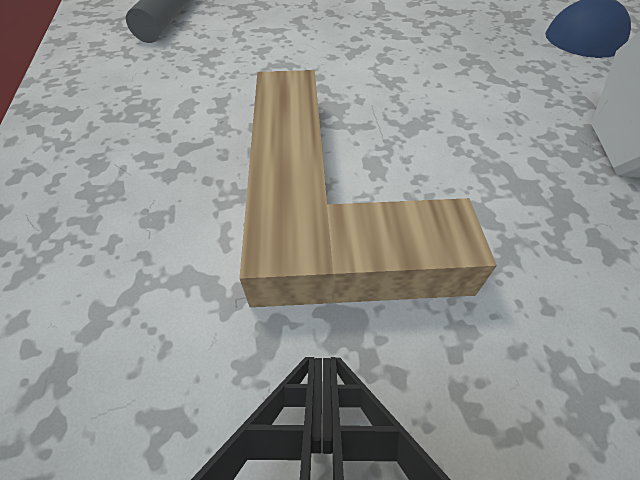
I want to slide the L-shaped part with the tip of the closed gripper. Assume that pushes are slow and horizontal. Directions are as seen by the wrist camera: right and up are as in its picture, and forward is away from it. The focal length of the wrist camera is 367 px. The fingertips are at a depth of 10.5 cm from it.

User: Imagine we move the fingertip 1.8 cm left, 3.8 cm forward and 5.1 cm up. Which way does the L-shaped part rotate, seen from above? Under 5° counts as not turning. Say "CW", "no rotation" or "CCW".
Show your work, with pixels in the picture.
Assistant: The push goes from (322, 363) to (276, 200).
In the picture, it goes mostly up.
The center of mass is at (317, 189). Projected to the push's height, it's at (317, 183).
The push's line passes left of the center of mass.
Pushing up, left of the center of mass, turns it clockwise.
Answer: CW
